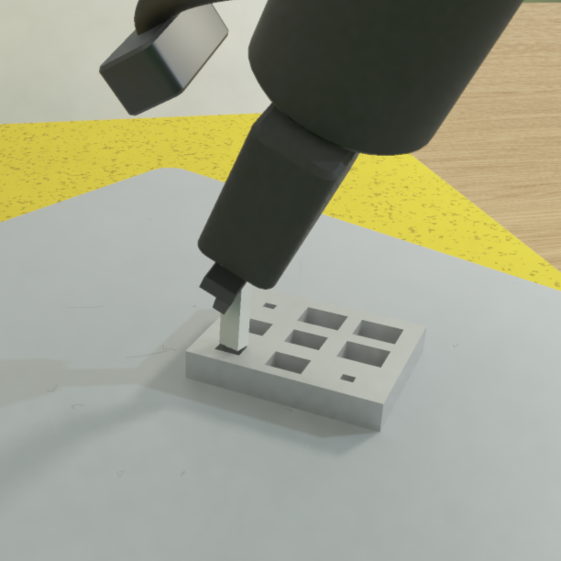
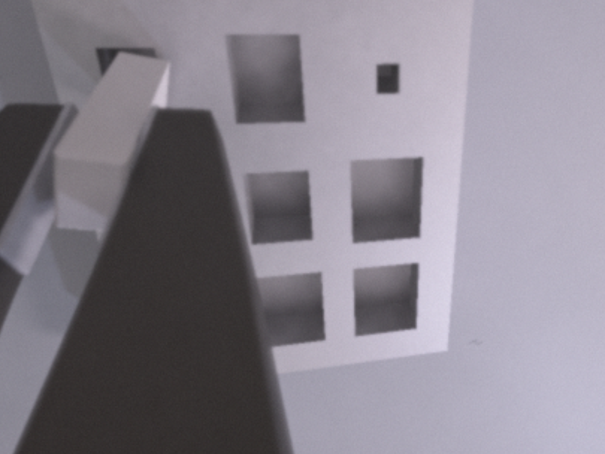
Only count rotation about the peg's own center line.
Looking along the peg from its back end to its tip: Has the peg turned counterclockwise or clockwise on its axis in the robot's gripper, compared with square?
clockwise

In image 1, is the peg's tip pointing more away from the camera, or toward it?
away

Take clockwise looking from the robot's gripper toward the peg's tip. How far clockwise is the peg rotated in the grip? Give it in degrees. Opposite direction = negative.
14.1

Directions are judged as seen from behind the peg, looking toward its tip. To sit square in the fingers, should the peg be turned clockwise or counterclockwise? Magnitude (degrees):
counterclockwise, 14.1°
